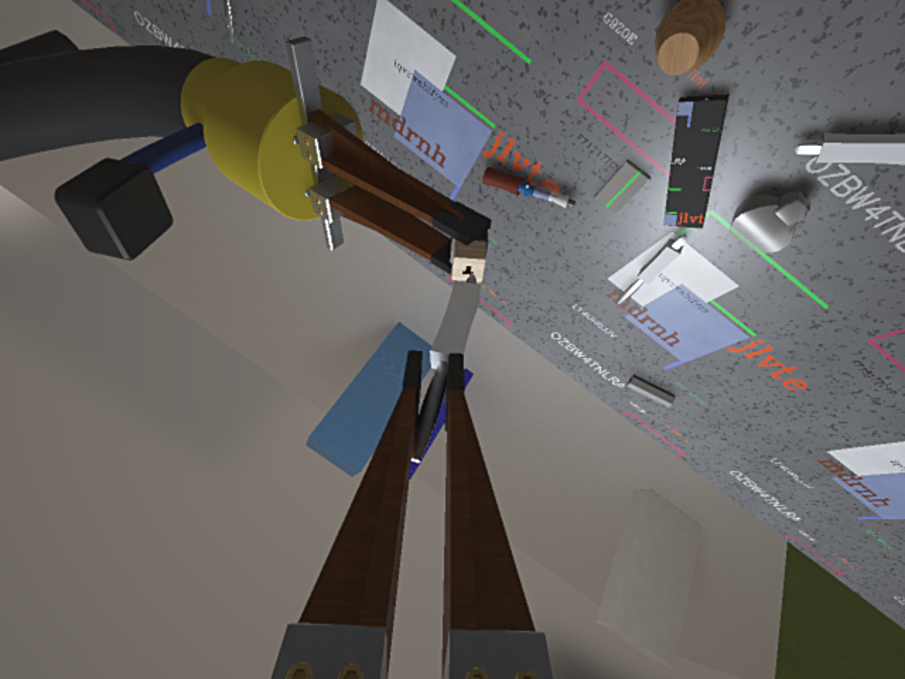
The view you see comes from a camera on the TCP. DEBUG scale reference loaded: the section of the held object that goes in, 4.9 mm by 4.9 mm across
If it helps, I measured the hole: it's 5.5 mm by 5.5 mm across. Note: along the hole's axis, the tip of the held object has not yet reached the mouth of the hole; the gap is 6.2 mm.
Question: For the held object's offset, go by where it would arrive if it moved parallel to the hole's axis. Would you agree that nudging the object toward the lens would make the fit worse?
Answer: Yes
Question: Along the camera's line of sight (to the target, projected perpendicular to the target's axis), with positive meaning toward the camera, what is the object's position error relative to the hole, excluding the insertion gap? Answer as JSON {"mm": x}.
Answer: {"mm": 3}
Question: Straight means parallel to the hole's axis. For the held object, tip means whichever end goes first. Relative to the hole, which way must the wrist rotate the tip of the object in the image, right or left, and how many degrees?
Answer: Left, 12 degrees
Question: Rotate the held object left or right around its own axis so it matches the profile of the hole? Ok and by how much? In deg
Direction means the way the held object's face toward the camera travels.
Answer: Unclear from this view: somewhere between 21° left and 24° right. I'd look again from closer, or from another side.
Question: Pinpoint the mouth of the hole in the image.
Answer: (468, 270)
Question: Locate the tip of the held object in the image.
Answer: (472, 274)
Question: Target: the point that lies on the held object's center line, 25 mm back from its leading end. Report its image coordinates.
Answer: (461, 311)
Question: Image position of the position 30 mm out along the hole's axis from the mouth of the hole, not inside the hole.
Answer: (467, 315)
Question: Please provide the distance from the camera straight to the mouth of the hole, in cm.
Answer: 21.6 cm
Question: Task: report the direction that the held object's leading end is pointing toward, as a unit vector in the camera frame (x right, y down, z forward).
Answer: [0.23, -0.75, 0.62]
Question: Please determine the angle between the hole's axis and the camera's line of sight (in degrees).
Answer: 42
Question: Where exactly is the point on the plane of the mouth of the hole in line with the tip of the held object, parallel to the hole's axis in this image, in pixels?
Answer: (473, 265)
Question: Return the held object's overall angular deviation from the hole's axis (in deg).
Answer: 12
